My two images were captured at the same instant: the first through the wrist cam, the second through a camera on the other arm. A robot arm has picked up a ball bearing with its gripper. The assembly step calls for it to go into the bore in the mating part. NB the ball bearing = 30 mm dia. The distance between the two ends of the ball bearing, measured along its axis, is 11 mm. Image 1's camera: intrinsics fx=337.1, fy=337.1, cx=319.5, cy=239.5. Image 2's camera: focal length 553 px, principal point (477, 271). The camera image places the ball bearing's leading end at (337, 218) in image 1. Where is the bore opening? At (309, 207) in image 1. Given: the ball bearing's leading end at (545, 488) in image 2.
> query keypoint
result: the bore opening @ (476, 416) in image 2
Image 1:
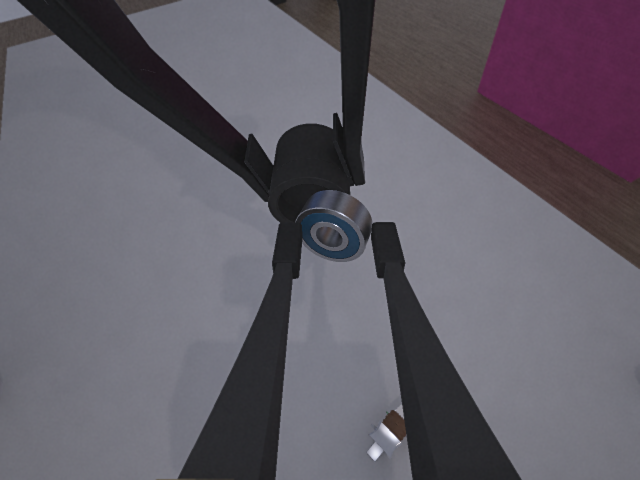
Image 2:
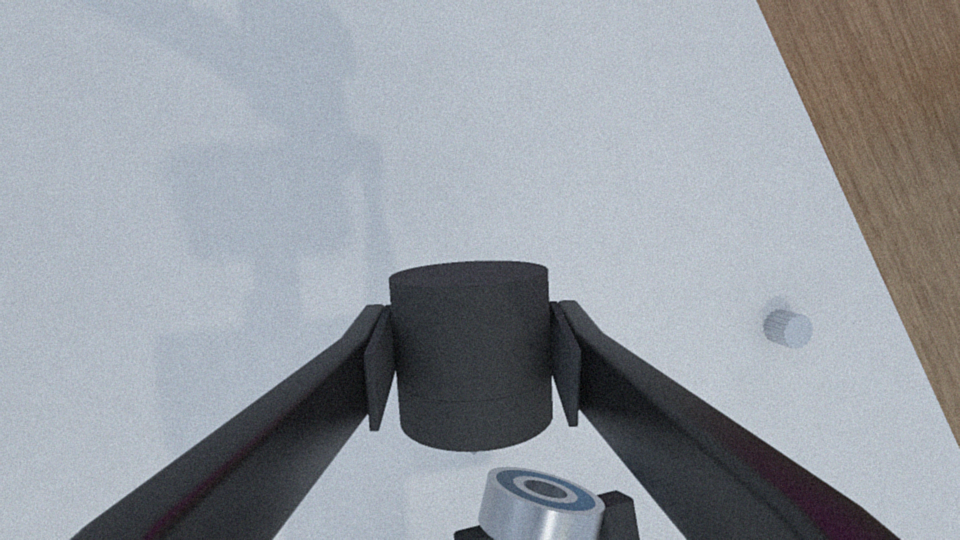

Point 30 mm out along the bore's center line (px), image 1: (306, 260)
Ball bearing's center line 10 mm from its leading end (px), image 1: (330, 235)
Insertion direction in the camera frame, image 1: [0.03, -0.81, 0.58]
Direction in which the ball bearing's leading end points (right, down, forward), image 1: [0.35, -0.69, 0.63]
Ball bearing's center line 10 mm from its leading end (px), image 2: (536, 528)
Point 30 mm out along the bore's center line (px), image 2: (482, 521)
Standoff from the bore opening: 17 mm
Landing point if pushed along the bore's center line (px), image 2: (542, 425)
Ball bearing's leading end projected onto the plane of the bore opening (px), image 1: (337, 189)
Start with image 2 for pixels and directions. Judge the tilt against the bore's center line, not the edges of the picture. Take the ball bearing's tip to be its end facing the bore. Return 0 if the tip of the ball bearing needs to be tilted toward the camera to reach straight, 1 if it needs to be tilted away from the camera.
0
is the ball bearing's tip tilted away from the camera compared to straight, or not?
yes
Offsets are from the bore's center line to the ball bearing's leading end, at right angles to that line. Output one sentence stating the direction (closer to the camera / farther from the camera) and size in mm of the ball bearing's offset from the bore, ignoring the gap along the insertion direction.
The ball bearing is 7 mm closer to the camera.
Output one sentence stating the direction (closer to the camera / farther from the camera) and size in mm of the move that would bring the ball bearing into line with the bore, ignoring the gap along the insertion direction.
Move it 7 mm farther from the camera.
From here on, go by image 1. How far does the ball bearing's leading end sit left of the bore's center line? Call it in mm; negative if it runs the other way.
-13
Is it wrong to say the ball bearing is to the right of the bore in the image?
No
